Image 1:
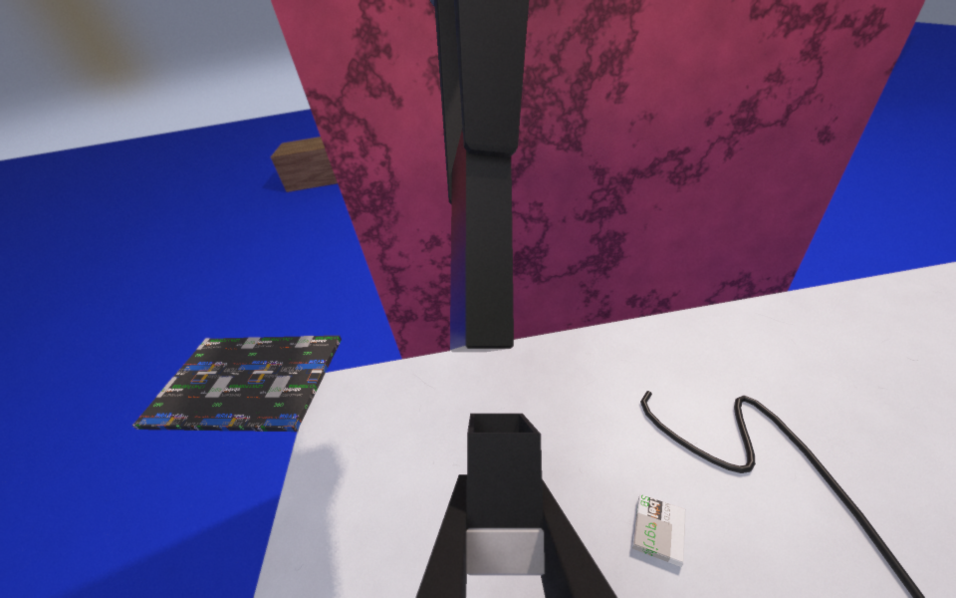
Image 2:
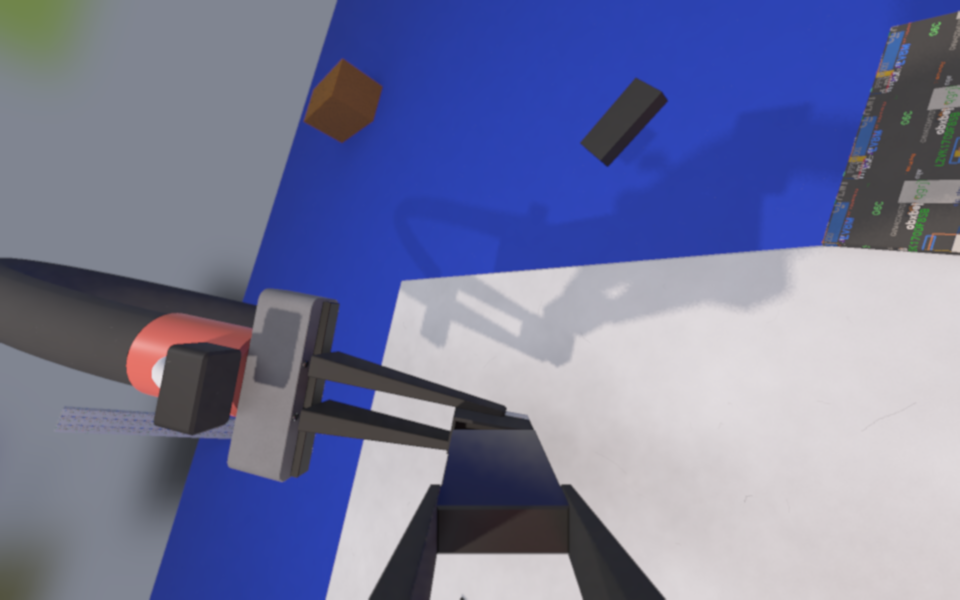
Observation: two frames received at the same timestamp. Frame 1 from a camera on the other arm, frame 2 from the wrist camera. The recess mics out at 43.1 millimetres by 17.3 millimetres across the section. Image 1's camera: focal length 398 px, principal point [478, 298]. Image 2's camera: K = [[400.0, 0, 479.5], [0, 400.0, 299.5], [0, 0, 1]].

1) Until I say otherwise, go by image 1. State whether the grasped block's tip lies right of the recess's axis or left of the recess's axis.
Left

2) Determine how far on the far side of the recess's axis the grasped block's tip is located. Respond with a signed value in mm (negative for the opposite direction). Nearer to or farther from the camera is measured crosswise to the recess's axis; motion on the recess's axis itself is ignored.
-0.6

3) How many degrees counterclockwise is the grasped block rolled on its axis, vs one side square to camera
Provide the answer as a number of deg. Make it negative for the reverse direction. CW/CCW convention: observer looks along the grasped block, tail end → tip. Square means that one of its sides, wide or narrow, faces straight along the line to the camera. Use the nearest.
+10.3

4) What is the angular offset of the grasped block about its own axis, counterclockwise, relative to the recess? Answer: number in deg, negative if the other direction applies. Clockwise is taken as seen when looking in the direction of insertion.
+10.4
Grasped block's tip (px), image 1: [477, 350]
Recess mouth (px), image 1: [499, 421]
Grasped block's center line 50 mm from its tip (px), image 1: [477, 212]
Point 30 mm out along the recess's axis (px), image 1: [498, 332]
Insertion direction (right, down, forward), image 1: [0.00, 0.99, -0.16]
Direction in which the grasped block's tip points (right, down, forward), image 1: [0.00, 0.99, -0.16]
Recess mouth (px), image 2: [490, 442]
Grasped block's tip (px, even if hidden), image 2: [493, 444]
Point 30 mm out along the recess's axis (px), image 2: [492, 464]
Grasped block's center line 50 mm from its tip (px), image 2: [498, 490]
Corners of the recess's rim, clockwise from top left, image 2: [455, 420], [531, 434], [526, 465], [449, 451]
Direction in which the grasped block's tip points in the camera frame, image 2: [0.00, 0.02, 1.00]
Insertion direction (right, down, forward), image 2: [0.00, 0.02, 1.00]
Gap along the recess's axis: 23.6 mm
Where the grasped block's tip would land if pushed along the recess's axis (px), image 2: [492, 429]
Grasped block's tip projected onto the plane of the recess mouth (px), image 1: [477, 421]

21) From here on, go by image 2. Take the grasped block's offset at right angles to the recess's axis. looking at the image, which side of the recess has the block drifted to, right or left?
right
